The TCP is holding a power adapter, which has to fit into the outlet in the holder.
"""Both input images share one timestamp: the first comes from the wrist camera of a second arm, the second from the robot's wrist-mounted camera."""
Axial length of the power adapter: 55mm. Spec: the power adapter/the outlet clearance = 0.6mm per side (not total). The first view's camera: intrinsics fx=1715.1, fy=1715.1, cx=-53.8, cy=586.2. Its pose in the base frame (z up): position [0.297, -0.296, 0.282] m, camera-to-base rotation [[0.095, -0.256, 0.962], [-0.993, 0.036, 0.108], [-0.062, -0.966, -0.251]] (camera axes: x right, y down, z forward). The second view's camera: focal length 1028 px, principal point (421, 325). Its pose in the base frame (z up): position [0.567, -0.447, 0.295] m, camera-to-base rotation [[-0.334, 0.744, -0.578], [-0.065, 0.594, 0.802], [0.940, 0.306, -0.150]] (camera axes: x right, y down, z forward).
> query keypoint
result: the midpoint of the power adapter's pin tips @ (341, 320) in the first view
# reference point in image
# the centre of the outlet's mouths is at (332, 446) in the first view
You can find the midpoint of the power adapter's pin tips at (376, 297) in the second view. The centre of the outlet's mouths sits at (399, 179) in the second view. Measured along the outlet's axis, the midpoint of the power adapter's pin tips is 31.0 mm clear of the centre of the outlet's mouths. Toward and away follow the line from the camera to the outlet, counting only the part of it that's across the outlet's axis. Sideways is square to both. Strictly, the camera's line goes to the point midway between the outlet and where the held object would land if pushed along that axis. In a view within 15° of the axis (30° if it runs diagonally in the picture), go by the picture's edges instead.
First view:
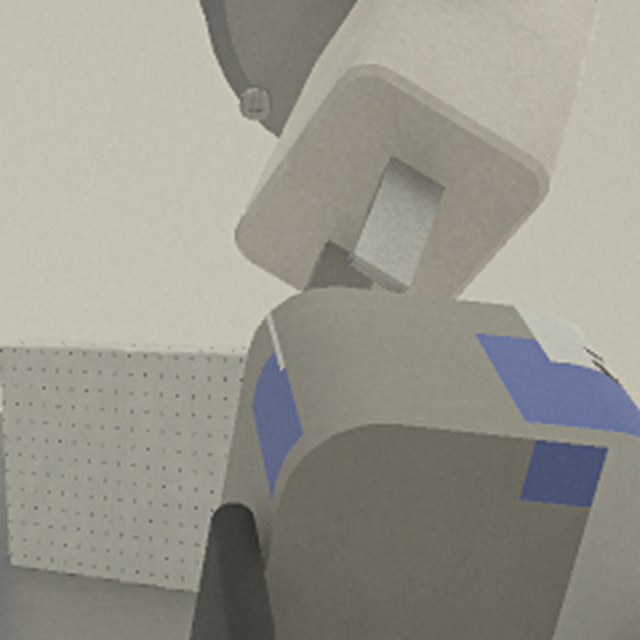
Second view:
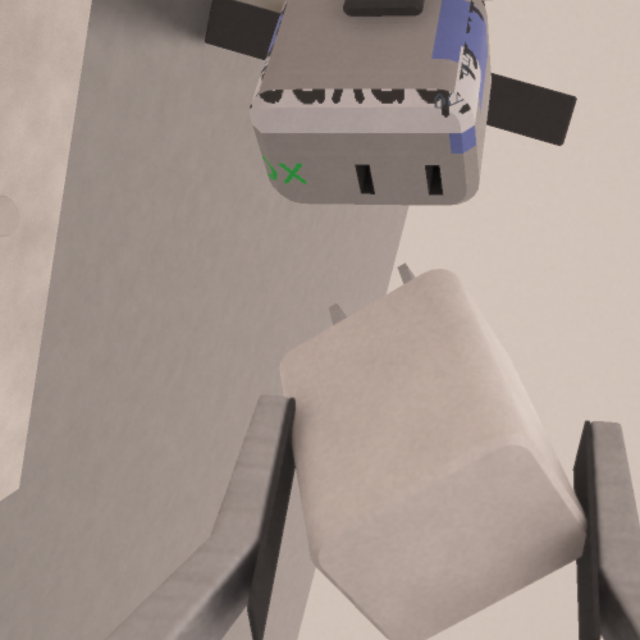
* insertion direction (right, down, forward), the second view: [0.12, -0.79, 0.60]
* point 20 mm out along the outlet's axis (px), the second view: (383, 263)
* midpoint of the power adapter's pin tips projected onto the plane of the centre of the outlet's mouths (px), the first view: (388, 441)
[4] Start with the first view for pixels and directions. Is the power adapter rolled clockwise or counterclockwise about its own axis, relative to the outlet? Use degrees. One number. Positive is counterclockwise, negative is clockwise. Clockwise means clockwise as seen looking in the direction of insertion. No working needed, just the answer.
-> +22
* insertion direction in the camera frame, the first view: [-0.08, 0.46, -0.88]
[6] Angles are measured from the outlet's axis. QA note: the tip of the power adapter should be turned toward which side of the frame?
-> Right
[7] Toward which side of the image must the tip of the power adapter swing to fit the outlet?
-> Right
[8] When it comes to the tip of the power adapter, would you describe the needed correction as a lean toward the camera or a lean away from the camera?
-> Toward
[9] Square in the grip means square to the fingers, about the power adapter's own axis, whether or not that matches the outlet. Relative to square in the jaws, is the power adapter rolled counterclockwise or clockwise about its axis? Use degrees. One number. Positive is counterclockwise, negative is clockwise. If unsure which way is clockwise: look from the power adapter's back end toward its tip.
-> +31
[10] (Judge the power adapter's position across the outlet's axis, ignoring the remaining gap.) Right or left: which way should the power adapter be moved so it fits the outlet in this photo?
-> left
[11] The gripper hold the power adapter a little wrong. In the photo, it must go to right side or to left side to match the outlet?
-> Left side
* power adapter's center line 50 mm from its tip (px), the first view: (441, 67)
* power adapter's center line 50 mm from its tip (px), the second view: (447, 518)
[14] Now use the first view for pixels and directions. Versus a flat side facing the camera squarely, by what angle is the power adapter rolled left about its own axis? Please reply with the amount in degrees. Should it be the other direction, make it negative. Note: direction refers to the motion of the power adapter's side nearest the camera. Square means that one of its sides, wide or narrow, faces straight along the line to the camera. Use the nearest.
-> -15
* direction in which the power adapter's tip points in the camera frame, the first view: [-0.38, 0.69, -0.62]
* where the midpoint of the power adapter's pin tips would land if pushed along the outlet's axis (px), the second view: (401, 162)
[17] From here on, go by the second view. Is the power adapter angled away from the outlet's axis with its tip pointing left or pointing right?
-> left
